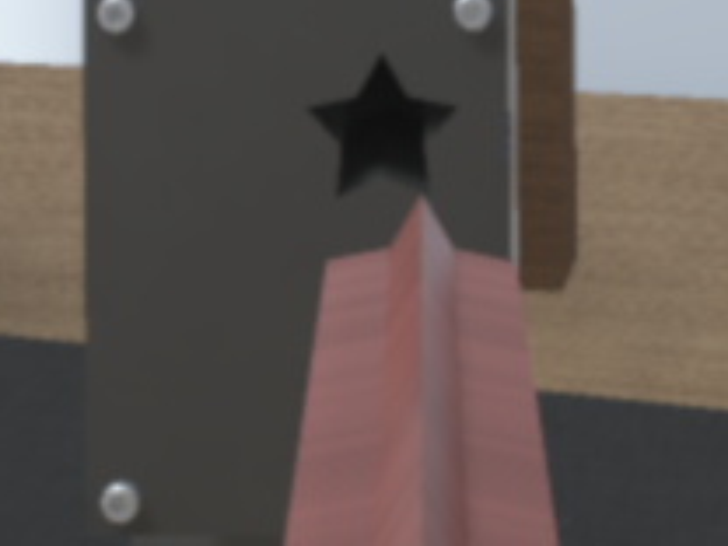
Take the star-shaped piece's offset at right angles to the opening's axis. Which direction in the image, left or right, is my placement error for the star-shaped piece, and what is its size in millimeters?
Right, 6.3 mm
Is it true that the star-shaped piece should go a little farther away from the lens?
No
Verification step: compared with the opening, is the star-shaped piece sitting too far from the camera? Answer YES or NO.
YES
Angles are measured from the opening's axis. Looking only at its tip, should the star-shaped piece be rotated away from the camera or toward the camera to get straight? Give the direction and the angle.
Away from the camera, 3°
